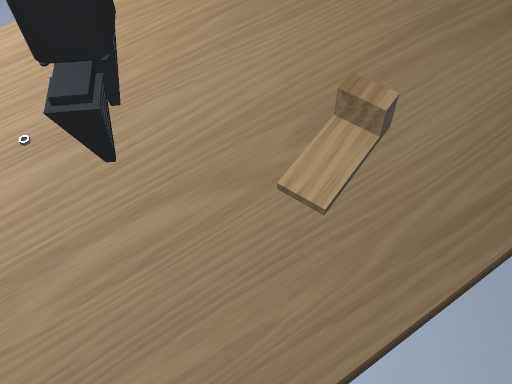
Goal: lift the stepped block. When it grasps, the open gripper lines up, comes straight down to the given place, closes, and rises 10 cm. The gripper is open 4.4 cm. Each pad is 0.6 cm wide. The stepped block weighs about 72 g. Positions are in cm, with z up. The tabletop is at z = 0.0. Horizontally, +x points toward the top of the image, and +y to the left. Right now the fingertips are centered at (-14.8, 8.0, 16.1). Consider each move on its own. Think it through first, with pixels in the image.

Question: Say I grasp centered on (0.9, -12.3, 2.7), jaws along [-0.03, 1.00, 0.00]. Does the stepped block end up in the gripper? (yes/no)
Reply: Open fingertips: (349, 96) and (393, 94)
Their height above the table: 2.7 cm
Way in: a finger hits the stepped block at (352, 84).
Answer: no

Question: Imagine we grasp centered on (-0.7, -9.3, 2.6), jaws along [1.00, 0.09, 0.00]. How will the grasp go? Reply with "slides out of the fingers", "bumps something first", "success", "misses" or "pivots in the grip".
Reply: Open fingertips: (338, 93) and (346, 125)
Their height above the table: 2.6 cm
Way in: a finger hits the stepped block at (347, 76).
Answer: bumps something first

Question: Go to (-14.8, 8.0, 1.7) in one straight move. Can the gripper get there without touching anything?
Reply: Path of the gripper's tip: (113, 131) to (155, 241)
Height above the table: 16.1 cm to 1.7 cm
Nothing is in the way.
Answer: Yes.
